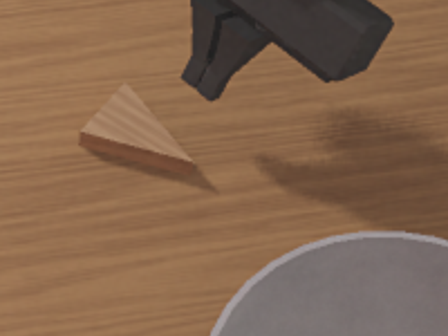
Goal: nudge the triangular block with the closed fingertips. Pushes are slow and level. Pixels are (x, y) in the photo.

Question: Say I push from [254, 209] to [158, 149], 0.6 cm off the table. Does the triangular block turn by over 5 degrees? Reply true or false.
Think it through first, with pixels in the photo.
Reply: In the photo, it goes mostly left.
The center of mass is at [131, 131].
The push's line passes through the center of mass.
Pushing left, through the center of mass, slides it with almost no turn.
Answer: false
